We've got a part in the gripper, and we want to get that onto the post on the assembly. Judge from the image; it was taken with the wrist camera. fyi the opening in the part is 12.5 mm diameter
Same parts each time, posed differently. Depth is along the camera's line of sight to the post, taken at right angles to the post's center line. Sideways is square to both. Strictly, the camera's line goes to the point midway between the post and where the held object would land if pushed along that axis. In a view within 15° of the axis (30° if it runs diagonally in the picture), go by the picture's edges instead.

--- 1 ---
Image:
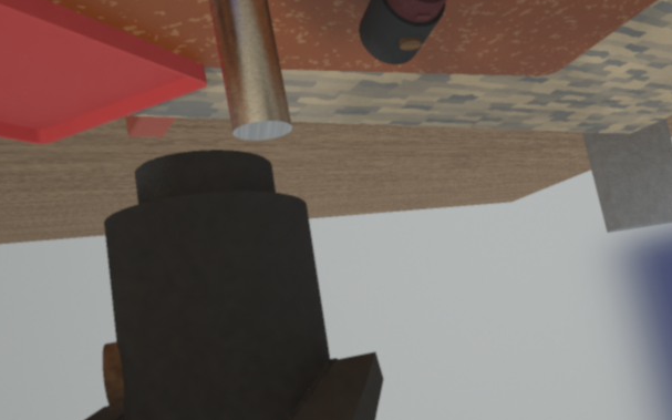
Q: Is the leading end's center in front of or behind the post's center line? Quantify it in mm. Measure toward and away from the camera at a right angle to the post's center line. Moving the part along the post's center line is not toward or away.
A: 20.3 mm in front

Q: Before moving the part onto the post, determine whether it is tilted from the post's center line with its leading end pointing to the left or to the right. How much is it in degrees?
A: 2° right

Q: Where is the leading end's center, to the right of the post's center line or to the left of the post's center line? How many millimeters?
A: 11.4 mm left
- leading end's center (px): (206, 169)
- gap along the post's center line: 13.2 mm

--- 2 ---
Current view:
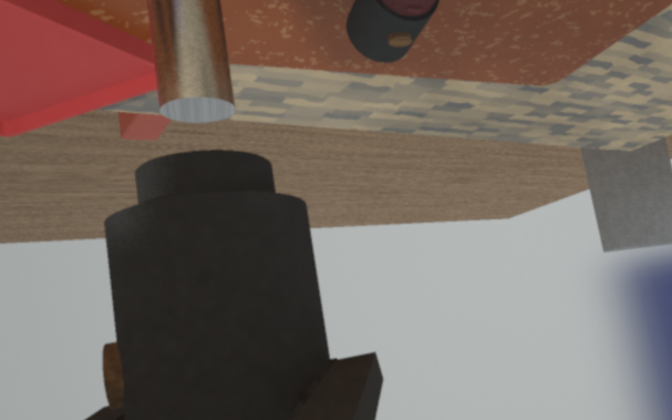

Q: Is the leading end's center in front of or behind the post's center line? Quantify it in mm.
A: 0.0 mm

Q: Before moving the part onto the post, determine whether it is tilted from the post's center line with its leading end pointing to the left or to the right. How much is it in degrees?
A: 0°

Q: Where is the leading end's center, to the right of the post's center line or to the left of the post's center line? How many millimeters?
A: 0.0 mm
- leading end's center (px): (206, 169)
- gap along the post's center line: 11.1 mm

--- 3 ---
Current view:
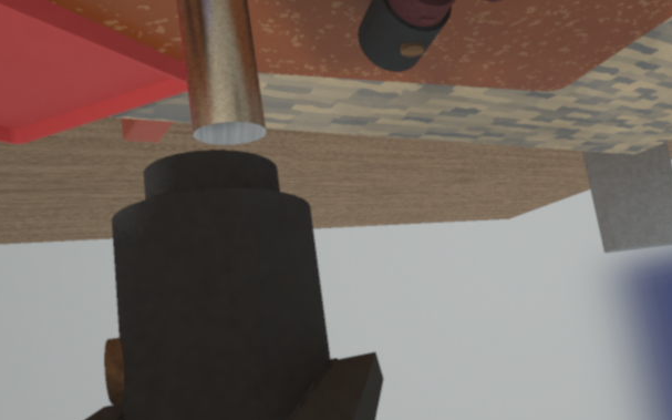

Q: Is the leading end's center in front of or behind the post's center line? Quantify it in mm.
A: 2.1 mm behind

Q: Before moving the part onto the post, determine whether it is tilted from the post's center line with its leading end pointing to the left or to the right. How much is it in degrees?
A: 1° right

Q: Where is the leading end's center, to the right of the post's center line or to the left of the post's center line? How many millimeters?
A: 3.7 mm left
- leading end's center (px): (213, 171)
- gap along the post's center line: 6.2 mm

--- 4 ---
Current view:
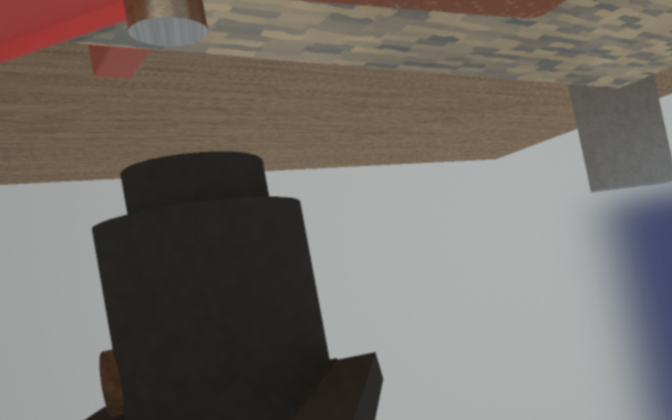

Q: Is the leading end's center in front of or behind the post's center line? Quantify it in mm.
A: 0.1 mm in front

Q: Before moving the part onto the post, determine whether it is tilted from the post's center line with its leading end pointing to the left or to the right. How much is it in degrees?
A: 0°

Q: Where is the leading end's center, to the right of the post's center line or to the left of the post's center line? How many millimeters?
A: 0.0 mm
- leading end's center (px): (194, 166)
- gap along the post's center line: 24.0 mm

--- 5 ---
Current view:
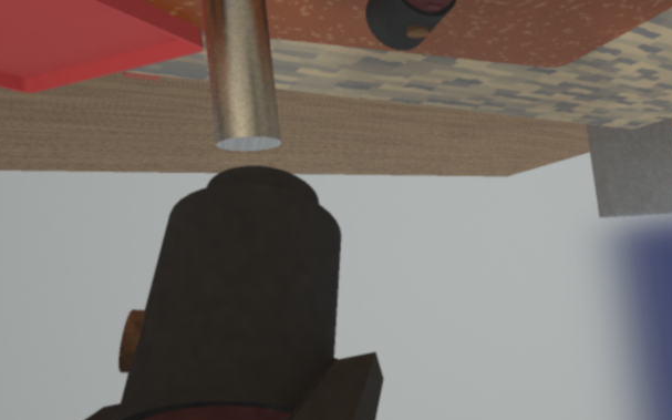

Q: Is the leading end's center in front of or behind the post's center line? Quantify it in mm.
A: 2.1 mm behind

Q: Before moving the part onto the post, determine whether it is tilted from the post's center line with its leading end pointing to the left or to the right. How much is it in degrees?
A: 11° right

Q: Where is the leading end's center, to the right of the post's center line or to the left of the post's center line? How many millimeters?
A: 1.6 mm right
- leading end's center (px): (264, 198)
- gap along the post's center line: 11.2 mm
